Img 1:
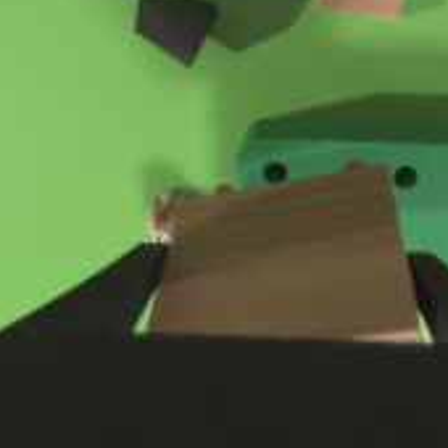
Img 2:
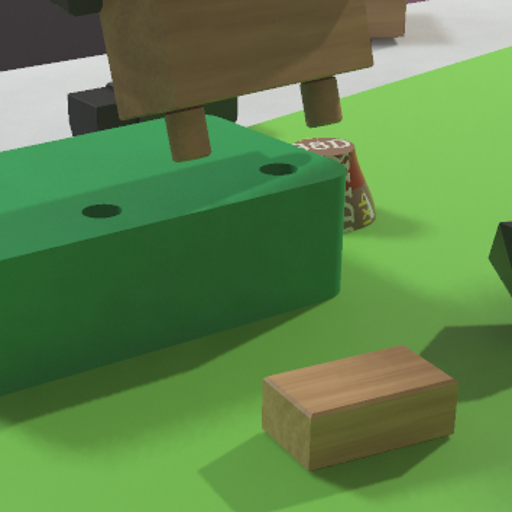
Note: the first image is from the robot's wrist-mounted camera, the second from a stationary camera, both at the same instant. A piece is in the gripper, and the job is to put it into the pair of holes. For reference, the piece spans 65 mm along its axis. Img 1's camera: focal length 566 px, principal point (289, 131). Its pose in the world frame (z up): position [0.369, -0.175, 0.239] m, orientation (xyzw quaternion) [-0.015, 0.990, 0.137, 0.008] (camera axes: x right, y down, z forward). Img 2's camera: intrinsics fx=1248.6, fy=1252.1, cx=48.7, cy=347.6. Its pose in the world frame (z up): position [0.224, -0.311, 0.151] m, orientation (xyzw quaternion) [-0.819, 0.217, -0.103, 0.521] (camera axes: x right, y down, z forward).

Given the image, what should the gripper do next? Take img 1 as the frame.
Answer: Swing the piece's rear end 18 degrees towards the camera, pivoting on its leading end. Roll it 15 degrees clockwise, as seen from its rear end. Move the piece 16.2 mm right and 1.9 mm away from the camera. Then push it straight in.
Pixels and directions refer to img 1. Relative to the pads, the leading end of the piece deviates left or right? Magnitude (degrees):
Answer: 0 degrees
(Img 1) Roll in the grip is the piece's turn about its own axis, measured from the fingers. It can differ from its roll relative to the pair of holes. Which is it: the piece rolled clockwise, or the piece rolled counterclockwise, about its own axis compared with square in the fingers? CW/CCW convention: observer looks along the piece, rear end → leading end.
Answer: Counterclockwise
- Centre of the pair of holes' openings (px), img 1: (340, 175)
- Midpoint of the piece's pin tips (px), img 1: (288, 180)
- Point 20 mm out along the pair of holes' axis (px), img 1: (344, 199)
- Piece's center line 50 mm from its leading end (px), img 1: (283, 313)
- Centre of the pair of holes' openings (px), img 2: (193, 189)
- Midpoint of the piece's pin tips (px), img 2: (262, 141)
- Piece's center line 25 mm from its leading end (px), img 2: (240, 14)
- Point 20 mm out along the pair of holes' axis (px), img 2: (192, 89)
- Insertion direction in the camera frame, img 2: [0.06, 0.90, 0.44]
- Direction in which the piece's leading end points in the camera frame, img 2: [0.20, 0.96, 0.17]
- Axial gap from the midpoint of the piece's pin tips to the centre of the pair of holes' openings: 6.8 mm
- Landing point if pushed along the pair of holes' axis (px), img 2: (261, 173)
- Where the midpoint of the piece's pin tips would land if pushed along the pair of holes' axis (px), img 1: (289, 172)
